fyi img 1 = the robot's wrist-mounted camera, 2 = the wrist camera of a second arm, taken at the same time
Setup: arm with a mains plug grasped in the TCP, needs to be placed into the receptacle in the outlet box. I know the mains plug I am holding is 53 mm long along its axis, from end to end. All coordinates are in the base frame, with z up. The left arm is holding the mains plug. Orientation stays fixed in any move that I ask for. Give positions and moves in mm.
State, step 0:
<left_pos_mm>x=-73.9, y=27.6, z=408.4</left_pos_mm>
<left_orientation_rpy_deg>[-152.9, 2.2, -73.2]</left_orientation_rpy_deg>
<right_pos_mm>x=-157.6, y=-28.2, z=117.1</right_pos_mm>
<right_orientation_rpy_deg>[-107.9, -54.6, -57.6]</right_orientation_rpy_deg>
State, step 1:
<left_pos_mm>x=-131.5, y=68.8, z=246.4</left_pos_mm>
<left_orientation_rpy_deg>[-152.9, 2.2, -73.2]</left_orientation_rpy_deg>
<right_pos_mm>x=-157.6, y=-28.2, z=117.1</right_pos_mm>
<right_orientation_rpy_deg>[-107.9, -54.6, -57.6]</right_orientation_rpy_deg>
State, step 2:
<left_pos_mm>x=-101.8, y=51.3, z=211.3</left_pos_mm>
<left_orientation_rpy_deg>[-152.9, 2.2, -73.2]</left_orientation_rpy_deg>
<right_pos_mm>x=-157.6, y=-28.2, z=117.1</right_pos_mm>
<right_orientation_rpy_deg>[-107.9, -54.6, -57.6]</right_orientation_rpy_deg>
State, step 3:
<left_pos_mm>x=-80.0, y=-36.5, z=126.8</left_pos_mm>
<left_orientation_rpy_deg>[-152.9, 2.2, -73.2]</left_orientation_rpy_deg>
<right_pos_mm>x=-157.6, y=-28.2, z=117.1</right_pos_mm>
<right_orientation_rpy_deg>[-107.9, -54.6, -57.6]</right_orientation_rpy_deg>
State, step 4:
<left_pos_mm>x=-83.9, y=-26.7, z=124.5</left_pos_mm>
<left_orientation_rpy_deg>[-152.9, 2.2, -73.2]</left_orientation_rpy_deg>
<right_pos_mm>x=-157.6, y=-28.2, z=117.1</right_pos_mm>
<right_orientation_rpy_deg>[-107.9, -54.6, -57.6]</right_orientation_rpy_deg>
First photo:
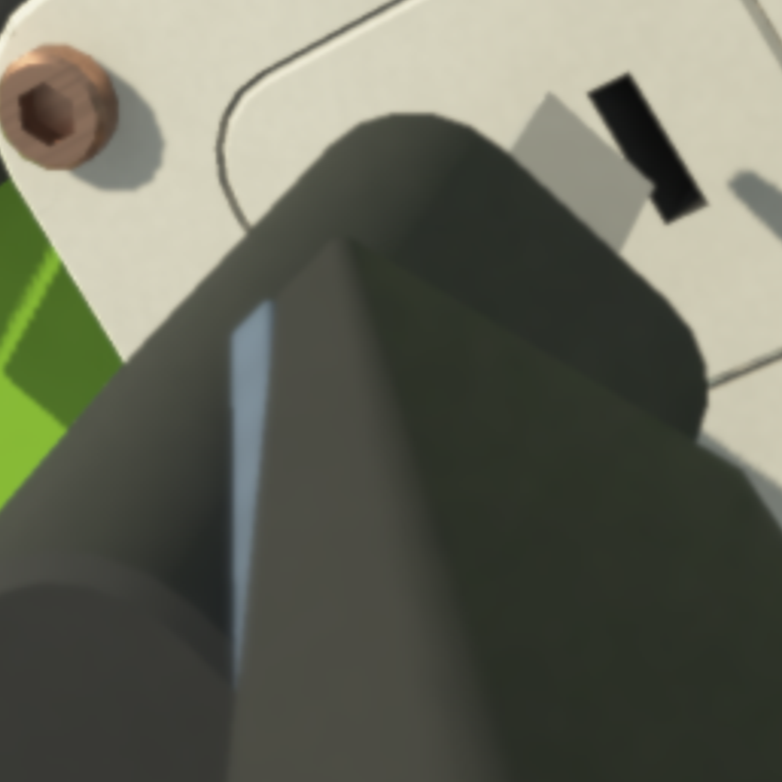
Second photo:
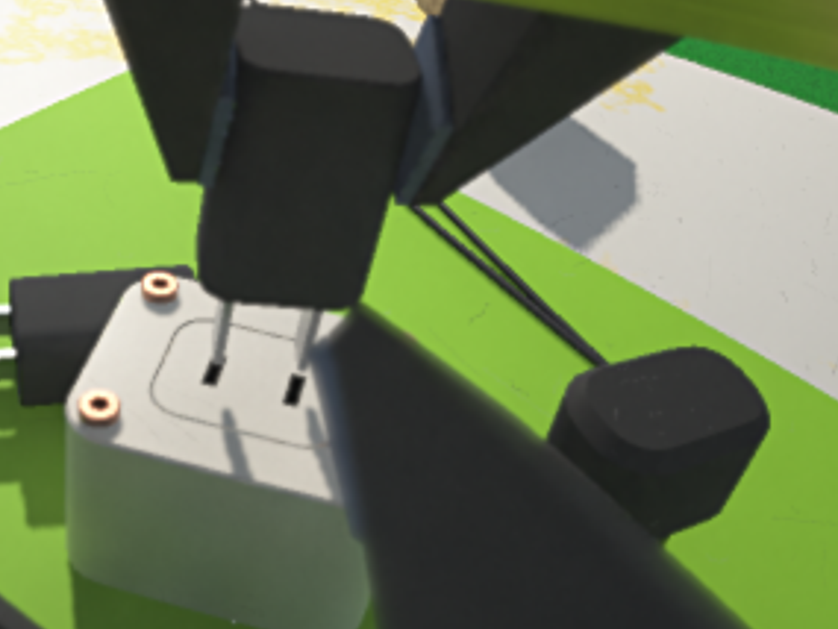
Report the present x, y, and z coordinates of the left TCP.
x=-83.9, y=-26.7, z=124.5

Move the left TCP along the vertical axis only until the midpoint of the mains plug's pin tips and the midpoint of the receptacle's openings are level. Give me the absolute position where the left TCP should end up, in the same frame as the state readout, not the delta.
x=-83.9, y=-26.7, z=119.6

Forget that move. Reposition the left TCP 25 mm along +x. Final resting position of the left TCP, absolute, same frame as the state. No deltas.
x=-58.9, y=-26.7, z=124.5

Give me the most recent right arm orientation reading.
[-107.9, -54.6, -57.6]
